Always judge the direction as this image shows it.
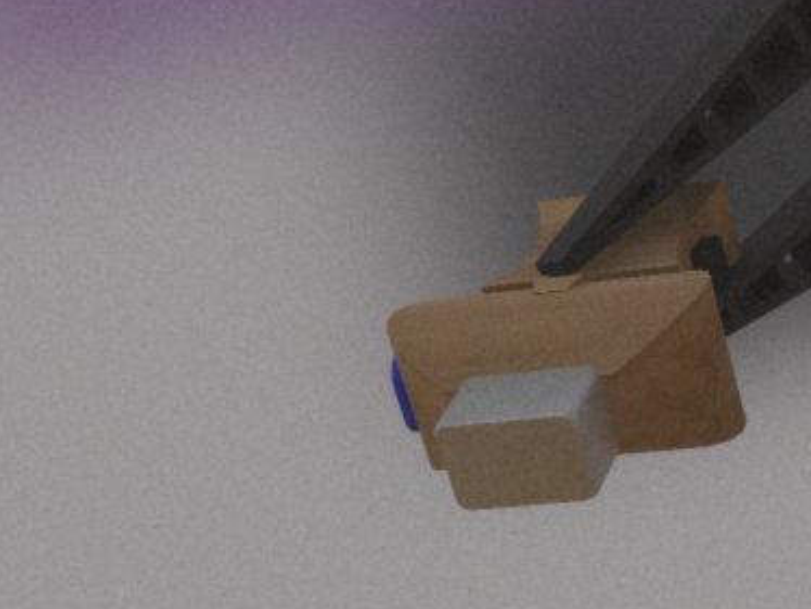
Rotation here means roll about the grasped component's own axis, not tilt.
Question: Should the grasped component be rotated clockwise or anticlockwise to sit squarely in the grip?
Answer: anticlockwise
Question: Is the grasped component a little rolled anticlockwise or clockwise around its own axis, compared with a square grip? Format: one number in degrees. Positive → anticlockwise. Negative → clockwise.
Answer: -15
